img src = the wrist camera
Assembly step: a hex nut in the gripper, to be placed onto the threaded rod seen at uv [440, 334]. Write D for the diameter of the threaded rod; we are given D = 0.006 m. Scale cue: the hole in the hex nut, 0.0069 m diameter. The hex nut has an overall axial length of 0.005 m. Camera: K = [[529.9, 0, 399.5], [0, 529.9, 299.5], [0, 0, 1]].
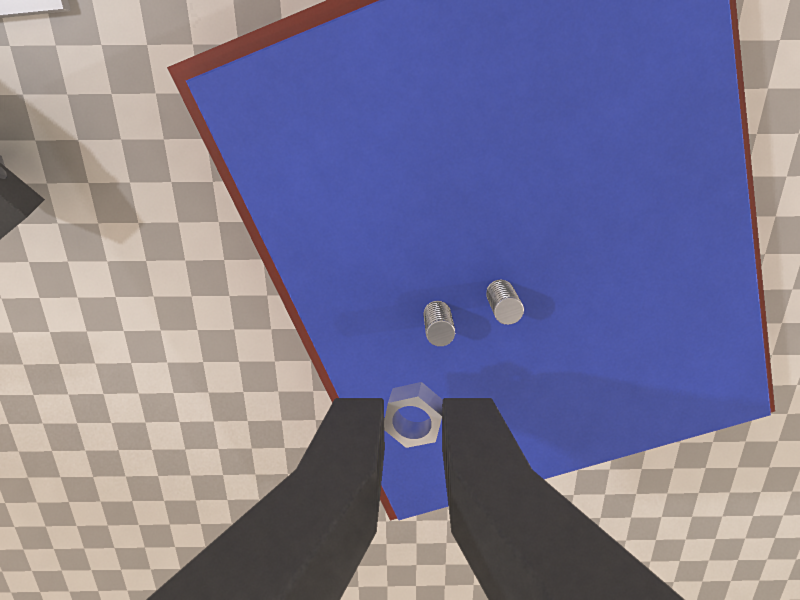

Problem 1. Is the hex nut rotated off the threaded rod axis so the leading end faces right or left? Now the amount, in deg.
10° right
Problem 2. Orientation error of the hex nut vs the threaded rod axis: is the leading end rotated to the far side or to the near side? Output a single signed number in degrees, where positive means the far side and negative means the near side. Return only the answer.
2
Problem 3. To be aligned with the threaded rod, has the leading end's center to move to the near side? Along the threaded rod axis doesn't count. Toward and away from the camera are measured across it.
yes
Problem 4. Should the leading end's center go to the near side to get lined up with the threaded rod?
yes
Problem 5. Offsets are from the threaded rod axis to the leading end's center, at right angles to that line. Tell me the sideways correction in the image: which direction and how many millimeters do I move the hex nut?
Right, 6.4 mm
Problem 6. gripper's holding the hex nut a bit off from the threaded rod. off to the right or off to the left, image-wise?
to the left
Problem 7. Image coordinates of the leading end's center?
(415, 406)
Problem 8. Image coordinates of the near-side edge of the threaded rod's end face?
(439, 320)
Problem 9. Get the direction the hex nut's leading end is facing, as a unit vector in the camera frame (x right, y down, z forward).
[0.16, -0.38, 0.91]
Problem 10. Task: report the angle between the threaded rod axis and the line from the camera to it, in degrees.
27
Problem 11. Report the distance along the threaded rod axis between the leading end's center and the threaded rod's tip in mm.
12.4 mm
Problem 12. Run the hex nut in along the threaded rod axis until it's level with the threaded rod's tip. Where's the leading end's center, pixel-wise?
(413, 371)
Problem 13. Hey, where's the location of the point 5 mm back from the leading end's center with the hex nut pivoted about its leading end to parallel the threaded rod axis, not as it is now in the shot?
(416, 422)
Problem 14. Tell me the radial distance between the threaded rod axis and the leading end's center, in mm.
10.0
